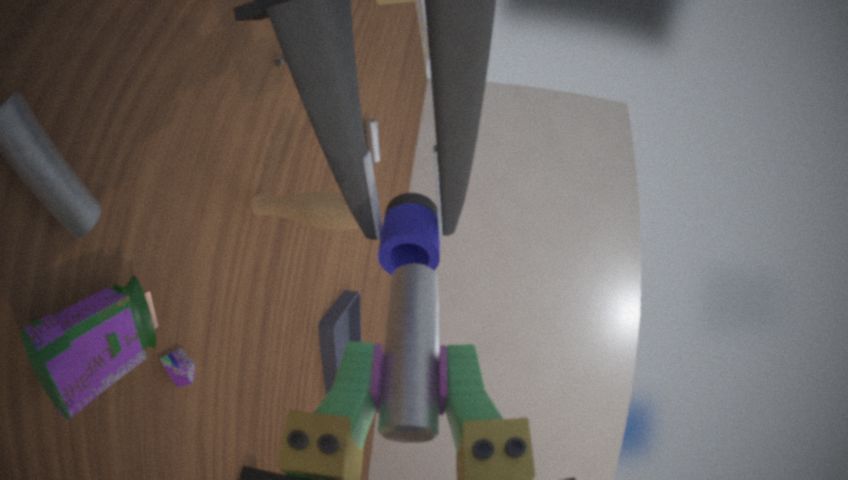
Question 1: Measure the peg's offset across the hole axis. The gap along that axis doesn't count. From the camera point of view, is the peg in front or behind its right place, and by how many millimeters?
In front, 11.5 mm

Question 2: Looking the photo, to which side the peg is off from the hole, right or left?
Right

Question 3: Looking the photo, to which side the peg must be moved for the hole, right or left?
Left

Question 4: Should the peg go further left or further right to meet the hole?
left

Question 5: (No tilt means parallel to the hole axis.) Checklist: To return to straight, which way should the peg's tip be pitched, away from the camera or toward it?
The tip should be pitched 3° away from the camera.

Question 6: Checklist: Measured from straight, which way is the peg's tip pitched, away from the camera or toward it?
The tip is pitched 3° toward the camera.

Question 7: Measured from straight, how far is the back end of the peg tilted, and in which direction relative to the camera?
3°, away from the camera
